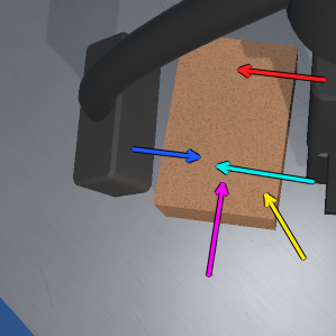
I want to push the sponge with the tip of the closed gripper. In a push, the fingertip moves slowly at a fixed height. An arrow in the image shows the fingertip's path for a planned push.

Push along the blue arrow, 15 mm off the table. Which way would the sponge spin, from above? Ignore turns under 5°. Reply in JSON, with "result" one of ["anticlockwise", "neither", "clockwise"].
{"result": "anticlockwise"}
